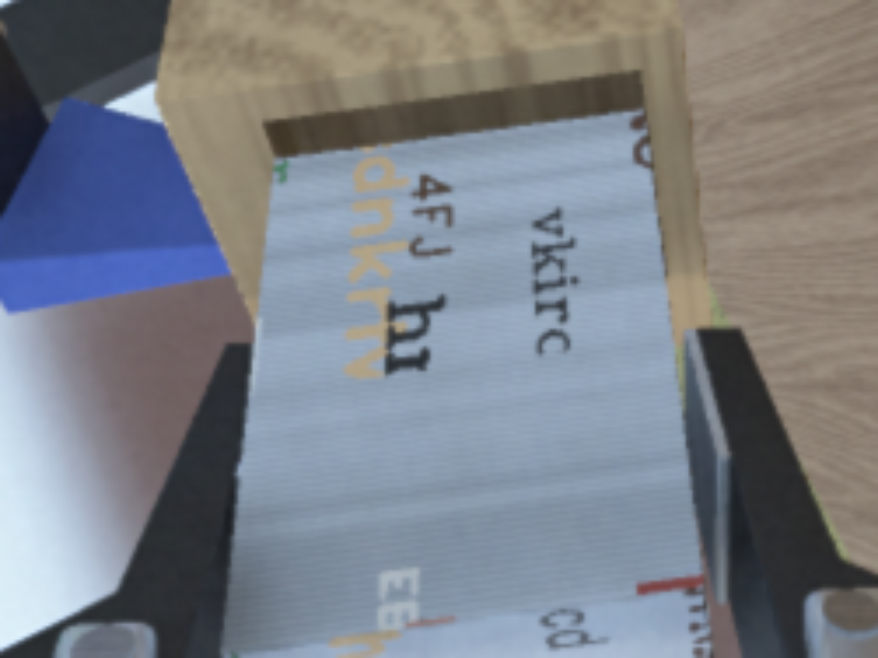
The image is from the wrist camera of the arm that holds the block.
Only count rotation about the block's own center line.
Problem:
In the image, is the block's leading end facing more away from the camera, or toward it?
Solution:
away
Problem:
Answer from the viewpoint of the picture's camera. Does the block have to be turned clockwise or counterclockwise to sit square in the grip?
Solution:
clockwise
